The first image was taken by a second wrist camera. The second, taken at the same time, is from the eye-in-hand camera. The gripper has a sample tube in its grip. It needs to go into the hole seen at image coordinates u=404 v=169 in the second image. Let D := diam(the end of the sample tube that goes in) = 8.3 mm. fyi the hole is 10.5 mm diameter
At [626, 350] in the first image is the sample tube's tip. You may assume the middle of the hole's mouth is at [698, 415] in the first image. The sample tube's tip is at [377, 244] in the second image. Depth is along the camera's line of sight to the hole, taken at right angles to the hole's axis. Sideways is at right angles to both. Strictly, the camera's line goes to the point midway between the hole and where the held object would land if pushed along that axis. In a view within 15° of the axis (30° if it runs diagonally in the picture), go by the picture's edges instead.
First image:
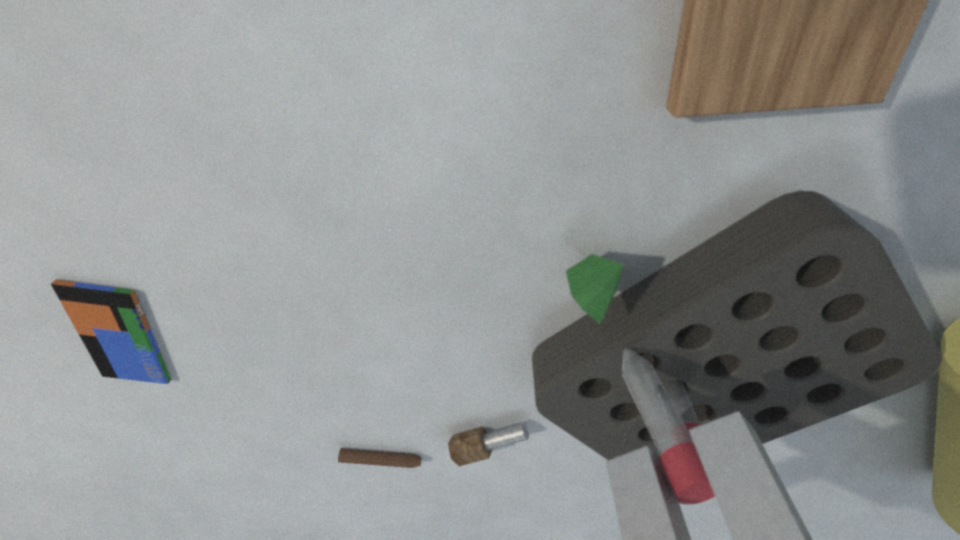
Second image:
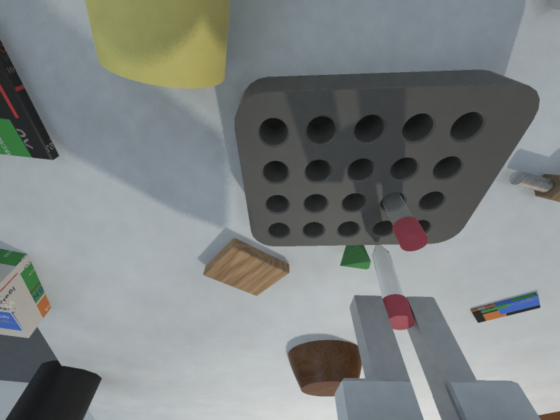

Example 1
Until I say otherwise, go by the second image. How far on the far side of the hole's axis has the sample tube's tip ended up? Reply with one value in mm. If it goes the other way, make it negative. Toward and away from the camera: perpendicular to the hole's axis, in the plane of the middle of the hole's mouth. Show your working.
The second image: leading end at [377, 244], hole at [404, 169]
The first image: leading end at [626, 350], hole at [698, 415]
Let g be the gap along the axis, d the offset away from the second image's camera, and s the offset to the right in the second image
s ≈ -23.8 mm
In the second image it looks 26.1 mm out along the axis: 0.65 g + 0.75 d + 0.12 s = 26.1
In the first image it looks -21.5 mm out along the axis: 0.85 g - 0.36 d + 0.38 s = -21.5
Solving: g = 1.2 mm, d = 37.5 mm
So: 37.5

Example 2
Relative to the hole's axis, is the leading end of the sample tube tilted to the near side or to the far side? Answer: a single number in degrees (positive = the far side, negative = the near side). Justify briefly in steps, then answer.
If it were straight, the sample tube would be seen about 53° from end-on
It's seen about 46° from end-on
Its rear end leans 53 - 46 = 7° to the near side, so its leading end points to the far side
So: 7

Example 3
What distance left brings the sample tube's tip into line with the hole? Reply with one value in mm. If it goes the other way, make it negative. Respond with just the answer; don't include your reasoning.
-23.8
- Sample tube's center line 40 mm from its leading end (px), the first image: [695, 485]
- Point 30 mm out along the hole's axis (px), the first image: [737, 506]
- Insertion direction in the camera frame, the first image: [0.02, -0.61, 0.79]
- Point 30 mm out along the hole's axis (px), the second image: [440, 222]
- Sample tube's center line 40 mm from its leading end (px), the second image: [399, 318]
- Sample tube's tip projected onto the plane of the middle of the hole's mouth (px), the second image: [377, 242]
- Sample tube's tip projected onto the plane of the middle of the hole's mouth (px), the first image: [625, 347]
